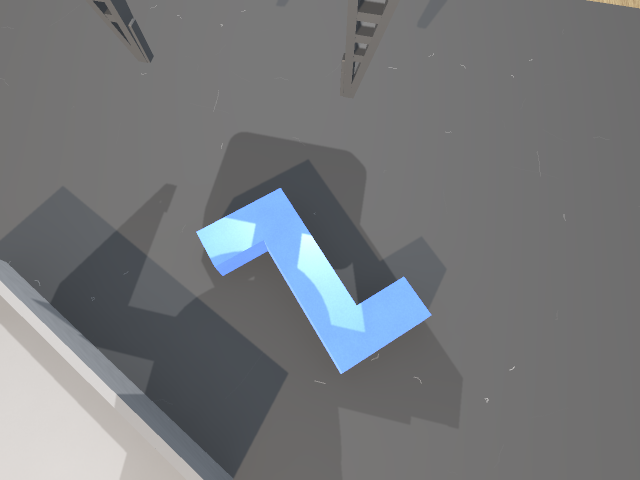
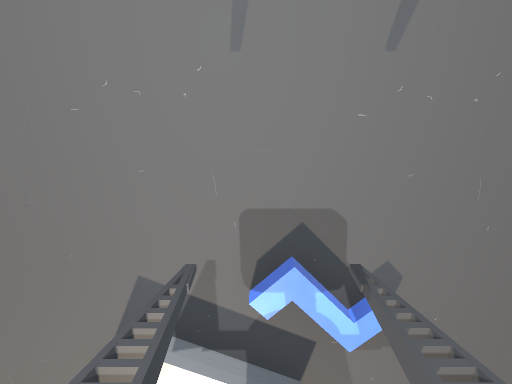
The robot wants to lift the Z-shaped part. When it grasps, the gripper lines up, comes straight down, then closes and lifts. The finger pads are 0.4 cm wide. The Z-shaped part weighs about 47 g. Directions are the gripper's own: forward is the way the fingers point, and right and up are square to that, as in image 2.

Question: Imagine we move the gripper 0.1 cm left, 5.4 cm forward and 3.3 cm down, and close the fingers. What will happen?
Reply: A finger catches its edge, and pushes it aside.
